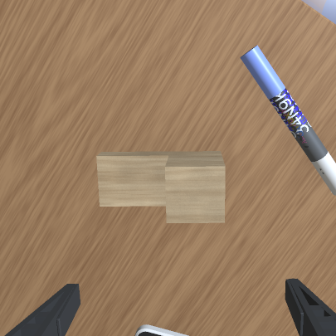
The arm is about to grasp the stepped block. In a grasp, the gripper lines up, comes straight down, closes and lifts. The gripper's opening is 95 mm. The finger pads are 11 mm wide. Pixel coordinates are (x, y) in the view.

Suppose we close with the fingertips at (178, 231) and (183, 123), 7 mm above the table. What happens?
It's held firmly, and lifts cleanly.
